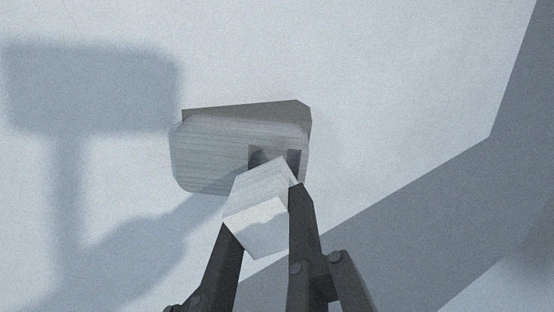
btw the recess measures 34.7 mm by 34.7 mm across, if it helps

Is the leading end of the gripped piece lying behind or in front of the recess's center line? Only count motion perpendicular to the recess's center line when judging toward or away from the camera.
behind
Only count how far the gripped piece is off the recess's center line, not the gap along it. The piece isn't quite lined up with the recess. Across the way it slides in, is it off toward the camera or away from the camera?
away
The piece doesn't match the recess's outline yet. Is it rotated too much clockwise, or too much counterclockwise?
It's rotated too much counterclockwise.
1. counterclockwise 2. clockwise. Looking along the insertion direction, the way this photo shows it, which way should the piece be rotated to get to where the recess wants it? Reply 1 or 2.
2
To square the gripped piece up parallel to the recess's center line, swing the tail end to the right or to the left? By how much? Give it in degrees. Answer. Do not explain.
0°
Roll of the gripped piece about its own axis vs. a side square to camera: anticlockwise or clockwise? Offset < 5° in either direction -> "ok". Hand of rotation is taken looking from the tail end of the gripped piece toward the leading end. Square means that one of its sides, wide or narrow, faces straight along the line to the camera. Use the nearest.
anticlockwise
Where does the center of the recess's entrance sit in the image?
(273, 169)
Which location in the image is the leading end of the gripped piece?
(271, 185)
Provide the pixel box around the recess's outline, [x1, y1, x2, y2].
[246, 144, 301, 193]
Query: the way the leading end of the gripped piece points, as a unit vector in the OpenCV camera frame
[0.07, -0.48, 0.87]
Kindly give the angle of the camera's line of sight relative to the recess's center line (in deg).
32
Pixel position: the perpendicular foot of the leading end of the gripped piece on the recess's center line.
(271, 179)
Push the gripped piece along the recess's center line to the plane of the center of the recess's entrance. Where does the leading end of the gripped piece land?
(272, 175)
